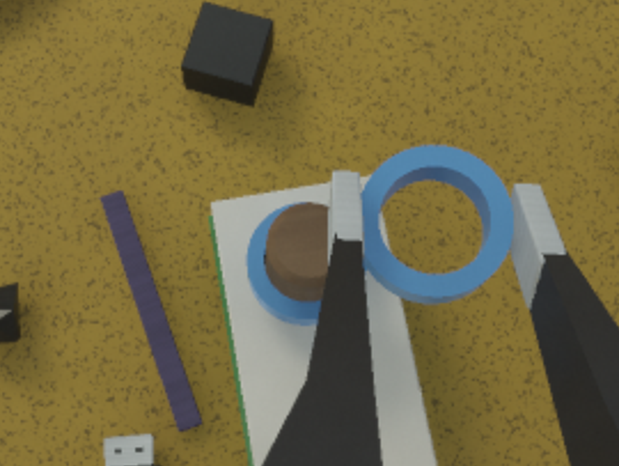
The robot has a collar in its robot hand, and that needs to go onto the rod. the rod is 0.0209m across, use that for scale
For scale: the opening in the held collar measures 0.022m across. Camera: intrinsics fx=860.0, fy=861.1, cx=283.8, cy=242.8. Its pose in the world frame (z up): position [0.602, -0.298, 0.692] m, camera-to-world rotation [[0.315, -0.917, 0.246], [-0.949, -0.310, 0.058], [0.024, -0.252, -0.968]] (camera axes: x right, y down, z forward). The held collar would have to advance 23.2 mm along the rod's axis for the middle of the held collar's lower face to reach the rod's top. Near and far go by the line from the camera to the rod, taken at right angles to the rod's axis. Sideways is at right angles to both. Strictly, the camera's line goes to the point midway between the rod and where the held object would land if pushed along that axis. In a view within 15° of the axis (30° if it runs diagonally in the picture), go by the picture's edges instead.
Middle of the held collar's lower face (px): [429, 231]
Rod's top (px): [310, 242]
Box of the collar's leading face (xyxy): [356, 160, 503, 303]
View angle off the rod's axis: 15°
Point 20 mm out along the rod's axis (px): [315, 218]
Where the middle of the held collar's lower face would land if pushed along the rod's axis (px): [411, 257]
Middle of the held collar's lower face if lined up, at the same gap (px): [316, 214]
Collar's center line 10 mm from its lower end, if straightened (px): [439, 217]
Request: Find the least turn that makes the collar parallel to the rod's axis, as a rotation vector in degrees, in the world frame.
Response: [4, 4, 0]
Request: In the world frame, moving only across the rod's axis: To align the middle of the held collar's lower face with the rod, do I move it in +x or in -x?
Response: -x
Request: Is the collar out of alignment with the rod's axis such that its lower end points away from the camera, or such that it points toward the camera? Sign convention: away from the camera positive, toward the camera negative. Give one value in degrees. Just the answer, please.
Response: 5
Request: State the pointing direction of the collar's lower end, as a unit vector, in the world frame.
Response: [0.07, -0.07, -0.99]
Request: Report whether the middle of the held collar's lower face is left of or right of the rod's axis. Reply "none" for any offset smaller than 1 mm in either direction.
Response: Right
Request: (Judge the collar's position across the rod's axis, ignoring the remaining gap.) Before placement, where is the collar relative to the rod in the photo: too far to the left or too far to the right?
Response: It's too far to the right.
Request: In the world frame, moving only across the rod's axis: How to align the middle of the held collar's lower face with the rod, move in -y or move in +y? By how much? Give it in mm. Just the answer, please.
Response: +y, 23.6 mm
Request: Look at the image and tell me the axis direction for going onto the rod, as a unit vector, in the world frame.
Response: [0.00, 0.00, -1.00]
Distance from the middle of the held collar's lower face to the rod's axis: 24.0 mm
